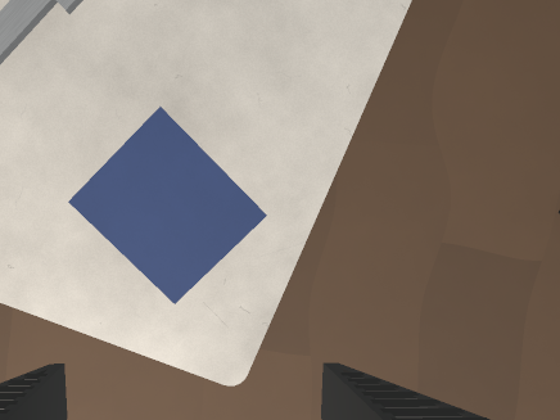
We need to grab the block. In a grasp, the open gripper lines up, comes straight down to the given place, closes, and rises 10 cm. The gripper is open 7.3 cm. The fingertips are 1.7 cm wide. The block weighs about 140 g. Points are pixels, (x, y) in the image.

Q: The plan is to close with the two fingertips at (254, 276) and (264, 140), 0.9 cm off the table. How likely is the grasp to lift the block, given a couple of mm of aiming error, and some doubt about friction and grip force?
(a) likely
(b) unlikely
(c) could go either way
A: b
